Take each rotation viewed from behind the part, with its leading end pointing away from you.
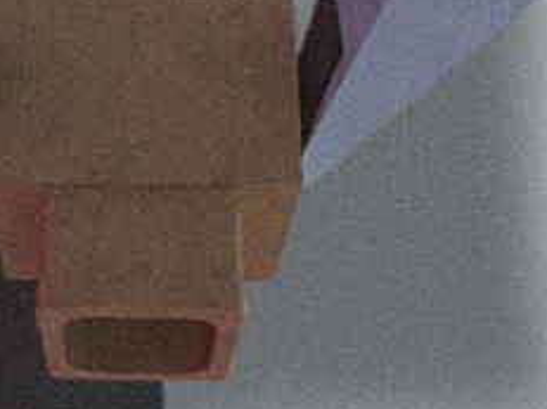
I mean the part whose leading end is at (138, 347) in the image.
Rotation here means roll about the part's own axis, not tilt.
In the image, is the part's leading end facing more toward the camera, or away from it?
Toward
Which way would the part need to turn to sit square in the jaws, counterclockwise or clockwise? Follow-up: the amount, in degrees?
Counterclockwise, 4 degrees
